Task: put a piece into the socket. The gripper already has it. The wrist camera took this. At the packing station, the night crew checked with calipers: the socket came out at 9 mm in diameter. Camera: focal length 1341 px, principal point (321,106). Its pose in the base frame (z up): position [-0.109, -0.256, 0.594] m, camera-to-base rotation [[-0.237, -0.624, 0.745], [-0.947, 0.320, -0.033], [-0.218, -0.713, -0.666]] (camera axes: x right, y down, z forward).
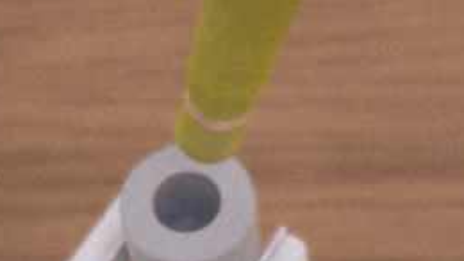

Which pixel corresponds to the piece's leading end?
(206,137)
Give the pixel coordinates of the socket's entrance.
(186,201)
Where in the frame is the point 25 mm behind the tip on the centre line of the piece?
(245,18)
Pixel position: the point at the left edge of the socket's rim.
(152,207)
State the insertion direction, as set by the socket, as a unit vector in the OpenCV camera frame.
[0.00, 0.53, 0.85]
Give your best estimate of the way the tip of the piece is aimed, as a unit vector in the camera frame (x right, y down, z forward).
[-0.23, 0.53, 0.82]
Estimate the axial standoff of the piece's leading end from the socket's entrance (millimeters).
12.6 mm
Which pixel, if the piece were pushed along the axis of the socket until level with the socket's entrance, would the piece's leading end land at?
(213,187)
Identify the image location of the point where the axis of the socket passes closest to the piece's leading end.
(178,152)
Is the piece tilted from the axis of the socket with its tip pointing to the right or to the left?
left
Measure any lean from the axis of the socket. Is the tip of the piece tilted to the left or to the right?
The tip is tilted to the left.
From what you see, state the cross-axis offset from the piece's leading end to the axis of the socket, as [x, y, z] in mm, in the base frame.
[-1.1, 3.8, 0.2]
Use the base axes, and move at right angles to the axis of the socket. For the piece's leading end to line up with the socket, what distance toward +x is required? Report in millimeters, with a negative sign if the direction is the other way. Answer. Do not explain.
-1.1
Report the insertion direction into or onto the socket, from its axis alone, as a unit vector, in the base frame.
[0.30, 0.14, -0.94]
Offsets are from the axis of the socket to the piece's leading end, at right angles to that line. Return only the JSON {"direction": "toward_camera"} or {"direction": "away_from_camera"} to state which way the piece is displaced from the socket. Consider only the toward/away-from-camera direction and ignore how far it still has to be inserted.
{"direction": "away_from_camera"}
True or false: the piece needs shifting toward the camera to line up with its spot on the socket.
True
